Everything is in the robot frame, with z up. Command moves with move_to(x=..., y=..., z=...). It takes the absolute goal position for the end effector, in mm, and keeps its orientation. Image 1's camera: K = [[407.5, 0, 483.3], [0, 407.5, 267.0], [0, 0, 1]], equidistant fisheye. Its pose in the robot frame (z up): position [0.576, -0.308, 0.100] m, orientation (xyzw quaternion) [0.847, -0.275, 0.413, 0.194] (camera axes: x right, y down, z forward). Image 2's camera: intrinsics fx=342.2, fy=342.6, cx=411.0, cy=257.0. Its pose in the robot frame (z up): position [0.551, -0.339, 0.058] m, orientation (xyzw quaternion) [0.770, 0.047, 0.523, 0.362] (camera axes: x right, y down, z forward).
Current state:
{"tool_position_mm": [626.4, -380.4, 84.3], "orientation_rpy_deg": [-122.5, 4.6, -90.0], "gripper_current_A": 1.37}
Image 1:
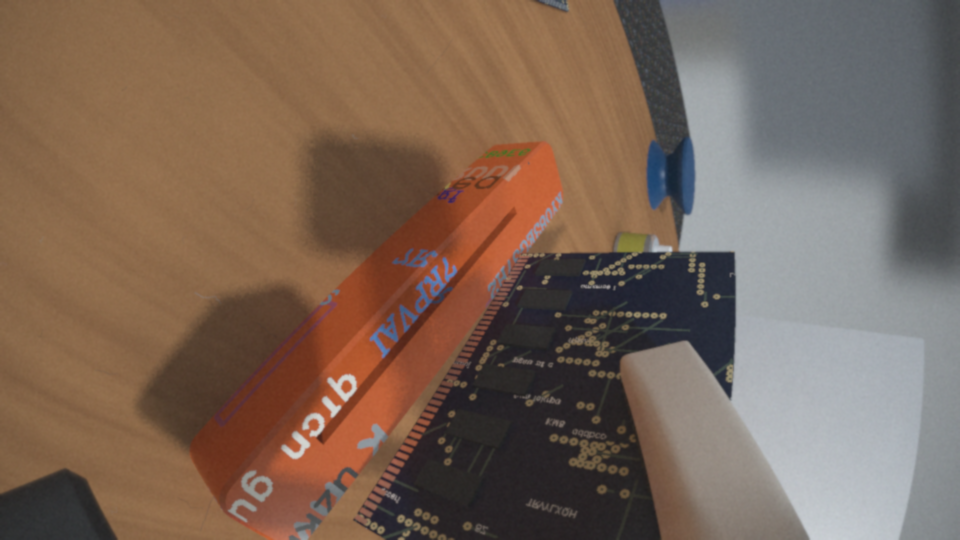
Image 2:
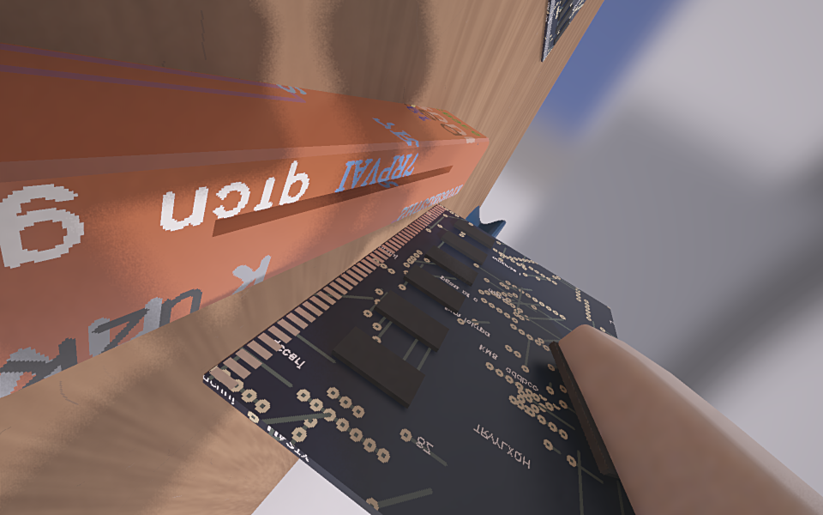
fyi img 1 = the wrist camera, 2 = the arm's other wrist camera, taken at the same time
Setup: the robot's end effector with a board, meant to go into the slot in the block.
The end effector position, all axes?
[626.4, -380.4, 84.3]

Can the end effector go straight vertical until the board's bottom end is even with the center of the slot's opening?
move_to(x=626.4, y=-380.4, z=74.4)

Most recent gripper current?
1.37 A

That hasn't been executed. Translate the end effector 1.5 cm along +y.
move_to(x=626.4, y=-365.4, z=84.3)
